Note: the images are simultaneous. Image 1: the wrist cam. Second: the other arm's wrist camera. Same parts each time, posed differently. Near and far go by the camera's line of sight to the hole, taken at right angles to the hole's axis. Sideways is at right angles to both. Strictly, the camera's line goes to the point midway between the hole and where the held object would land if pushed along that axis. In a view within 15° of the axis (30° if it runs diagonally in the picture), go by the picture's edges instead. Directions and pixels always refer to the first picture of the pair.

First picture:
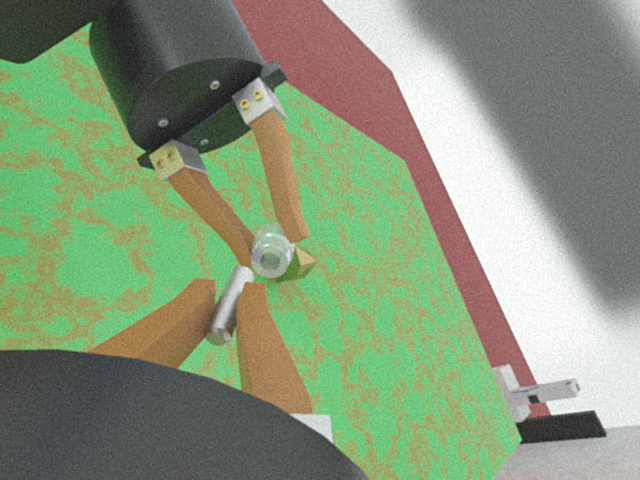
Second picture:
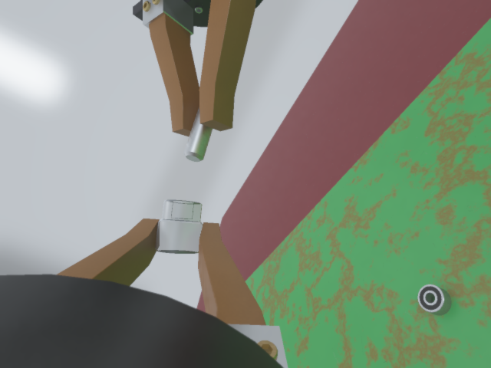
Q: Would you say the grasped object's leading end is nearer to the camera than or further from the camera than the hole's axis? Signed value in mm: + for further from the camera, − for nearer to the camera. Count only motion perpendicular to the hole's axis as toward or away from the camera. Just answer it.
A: -2.8

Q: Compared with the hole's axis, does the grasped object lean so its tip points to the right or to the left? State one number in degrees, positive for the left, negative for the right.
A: -1

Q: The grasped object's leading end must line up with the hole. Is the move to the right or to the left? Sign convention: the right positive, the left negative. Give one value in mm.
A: 9.5

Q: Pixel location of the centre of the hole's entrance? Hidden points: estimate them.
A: [269, 262]

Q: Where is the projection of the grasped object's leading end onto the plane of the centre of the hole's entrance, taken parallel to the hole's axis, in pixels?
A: [252, 251]

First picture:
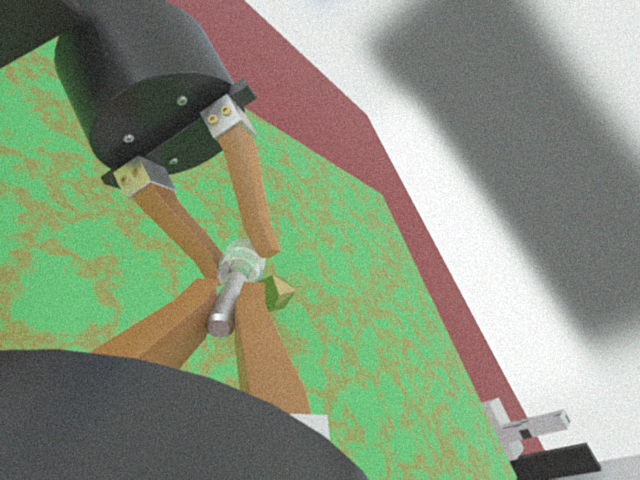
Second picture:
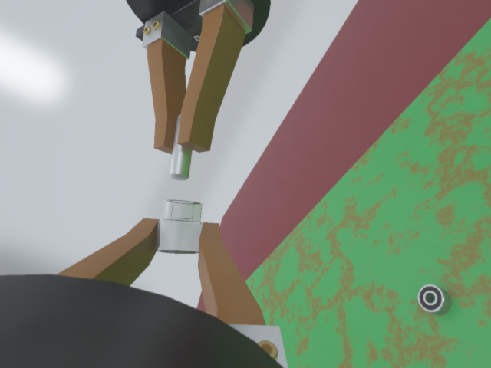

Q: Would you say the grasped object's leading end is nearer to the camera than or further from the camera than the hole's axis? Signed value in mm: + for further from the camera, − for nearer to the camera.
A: -3.6

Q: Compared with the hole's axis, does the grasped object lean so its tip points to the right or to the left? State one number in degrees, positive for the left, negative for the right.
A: 1

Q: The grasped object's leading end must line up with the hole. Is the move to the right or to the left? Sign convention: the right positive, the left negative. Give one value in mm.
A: -0.5

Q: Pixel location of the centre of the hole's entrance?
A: [237, 276]

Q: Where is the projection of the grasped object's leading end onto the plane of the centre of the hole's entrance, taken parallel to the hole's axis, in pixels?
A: [241, 270]

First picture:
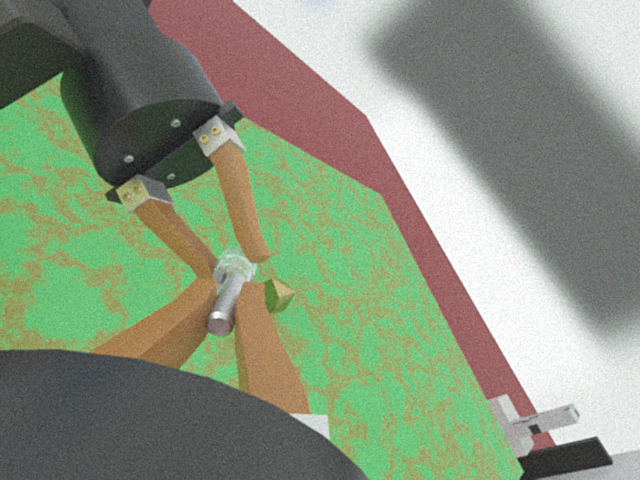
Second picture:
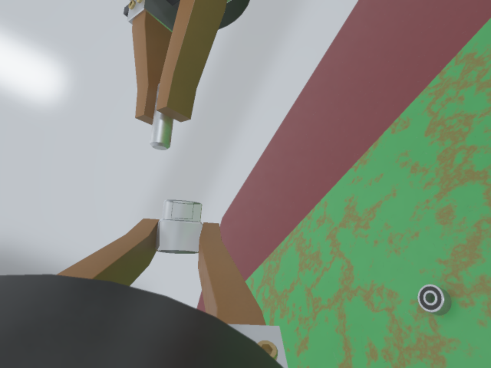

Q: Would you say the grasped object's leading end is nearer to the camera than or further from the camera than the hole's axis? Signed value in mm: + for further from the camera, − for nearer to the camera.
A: -14.0

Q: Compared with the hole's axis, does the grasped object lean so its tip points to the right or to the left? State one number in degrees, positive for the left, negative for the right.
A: 0

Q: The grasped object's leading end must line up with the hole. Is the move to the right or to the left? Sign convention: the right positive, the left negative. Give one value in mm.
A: -3.1

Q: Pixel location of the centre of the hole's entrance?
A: [230, 280]

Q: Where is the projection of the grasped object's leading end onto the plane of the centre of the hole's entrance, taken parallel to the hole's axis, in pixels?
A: [246, 259]

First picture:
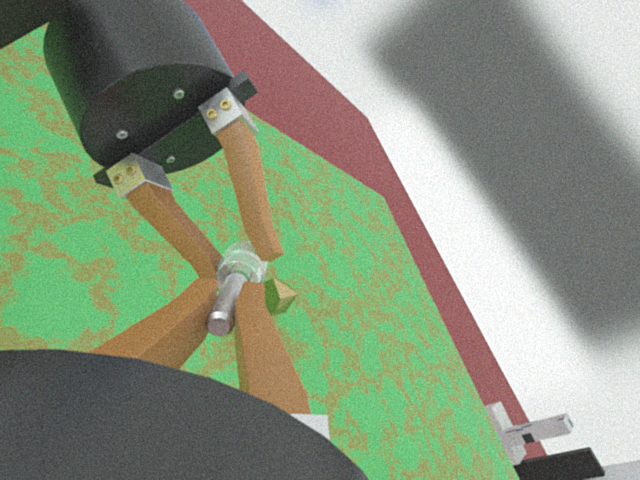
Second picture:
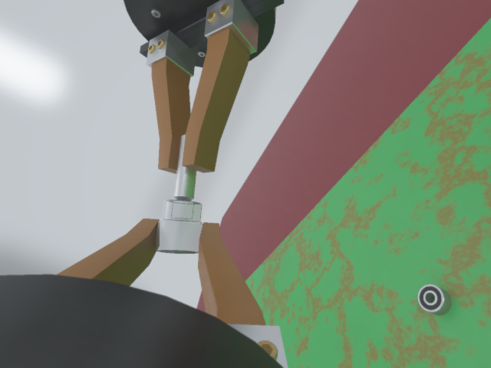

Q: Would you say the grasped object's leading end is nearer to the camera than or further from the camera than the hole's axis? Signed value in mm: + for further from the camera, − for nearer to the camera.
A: 0.0

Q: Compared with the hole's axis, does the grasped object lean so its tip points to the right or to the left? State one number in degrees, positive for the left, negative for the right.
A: 0

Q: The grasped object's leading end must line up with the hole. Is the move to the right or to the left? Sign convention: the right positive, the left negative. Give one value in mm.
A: 0.0

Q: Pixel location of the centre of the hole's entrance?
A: [237, 281]

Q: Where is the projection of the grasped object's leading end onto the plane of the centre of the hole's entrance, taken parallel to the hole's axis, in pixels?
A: [237, 281]

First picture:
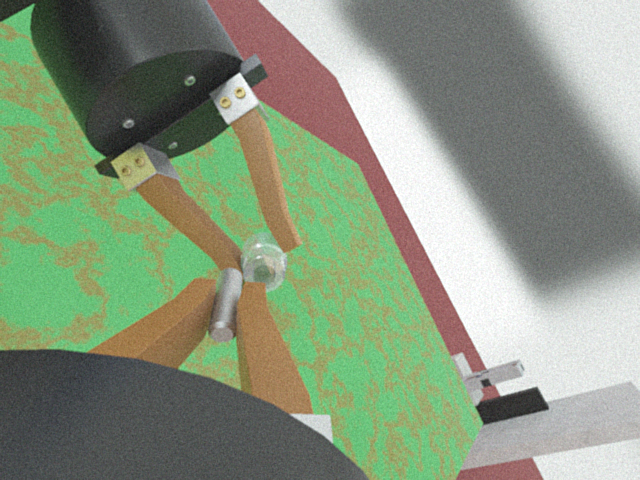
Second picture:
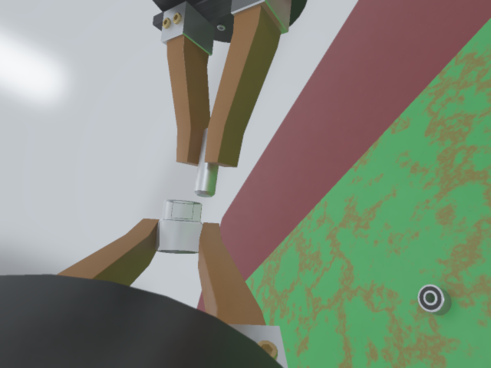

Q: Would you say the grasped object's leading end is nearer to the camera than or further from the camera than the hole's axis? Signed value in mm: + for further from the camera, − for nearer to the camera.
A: -0.1

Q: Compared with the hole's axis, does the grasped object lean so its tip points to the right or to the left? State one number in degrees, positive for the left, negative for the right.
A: 1

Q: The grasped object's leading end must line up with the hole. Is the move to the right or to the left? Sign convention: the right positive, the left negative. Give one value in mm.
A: 14.2

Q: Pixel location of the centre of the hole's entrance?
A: [264, 275]

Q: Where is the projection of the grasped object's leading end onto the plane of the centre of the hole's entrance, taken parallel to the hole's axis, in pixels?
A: [231, 272]

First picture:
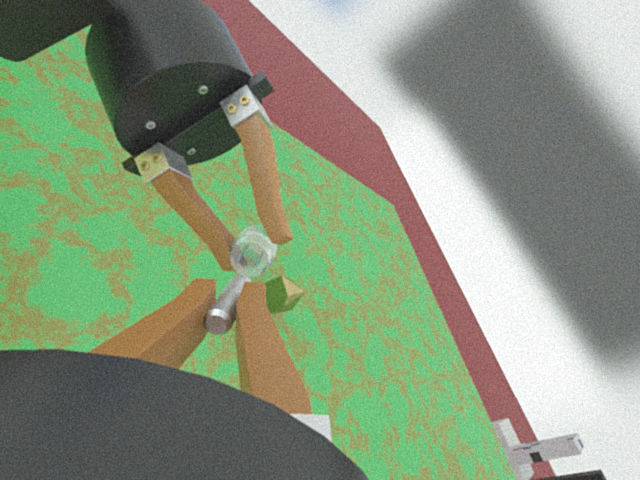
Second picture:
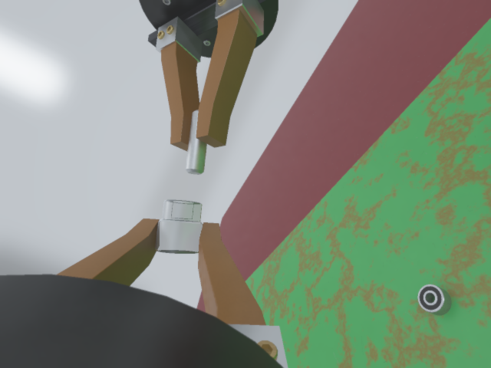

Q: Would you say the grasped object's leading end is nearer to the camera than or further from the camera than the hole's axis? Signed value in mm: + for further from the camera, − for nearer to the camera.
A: 5.0

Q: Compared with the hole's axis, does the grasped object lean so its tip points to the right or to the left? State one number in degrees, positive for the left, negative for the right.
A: -3

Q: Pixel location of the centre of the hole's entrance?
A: [249, 259]

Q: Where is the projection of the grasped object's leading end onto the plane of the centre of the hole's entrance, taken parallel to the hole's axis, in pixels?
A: [248, 269]
